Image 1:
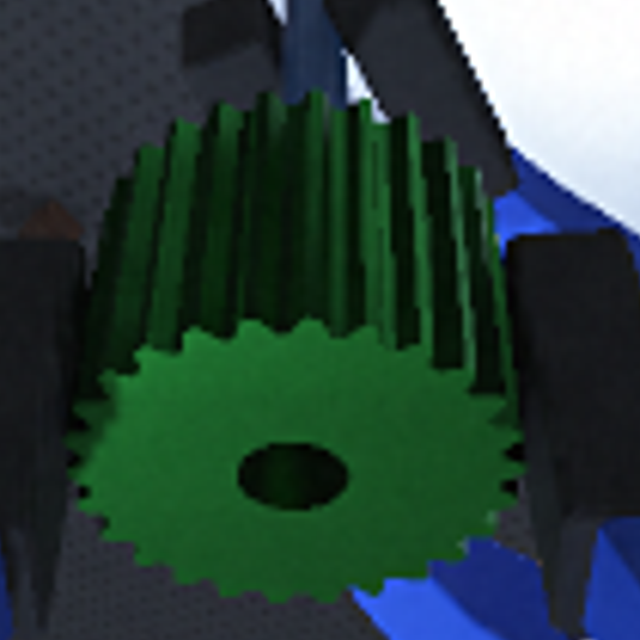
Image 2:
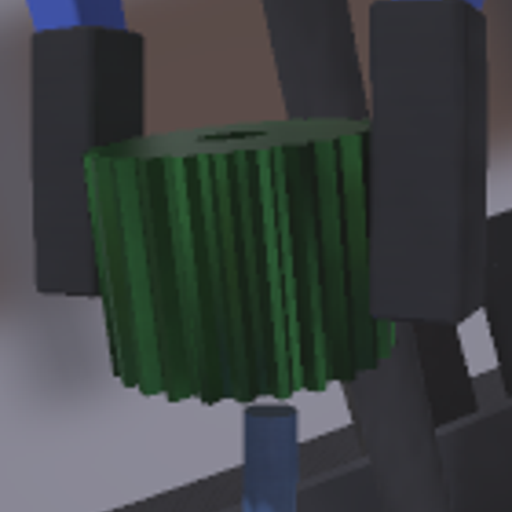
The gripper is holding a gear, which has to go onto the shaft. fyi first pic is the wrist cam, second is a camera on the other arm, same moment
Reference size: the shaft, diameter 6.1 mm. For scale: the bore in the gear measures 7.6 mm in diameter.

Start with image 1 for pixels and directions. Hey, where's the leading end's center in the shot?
(300, 246)
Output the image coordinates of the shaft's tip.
(320, 189)
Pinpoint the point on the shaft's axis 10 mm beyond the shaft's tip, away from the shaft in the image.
(322, 257)
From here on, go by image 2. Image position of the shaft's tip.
(270, 410)
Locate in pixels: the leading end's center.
(252, 349)
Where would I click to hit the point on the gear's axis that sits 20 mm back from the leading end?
(234, 166)
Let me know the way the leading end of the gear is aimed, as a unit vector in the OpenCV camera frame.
[0.09, 0.96, 0.27]
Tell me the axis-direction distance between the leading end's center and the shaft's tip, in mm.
7.0 mm
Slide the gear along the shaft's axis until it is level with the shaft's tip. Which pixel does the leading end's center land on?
(252, 410)
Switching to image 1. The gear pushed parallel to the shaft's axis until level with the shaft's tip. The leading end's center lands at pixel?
(299, 200)
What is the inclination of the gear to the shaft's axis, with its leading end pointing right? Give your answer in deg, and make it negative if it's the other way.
2
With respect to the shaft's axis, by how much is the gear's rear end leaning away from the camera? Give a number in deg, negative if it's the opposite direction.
9
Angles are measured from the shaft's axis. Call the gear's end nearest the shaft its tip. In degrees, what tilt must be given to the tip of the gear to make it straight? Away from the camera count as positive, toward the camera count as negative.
+9°
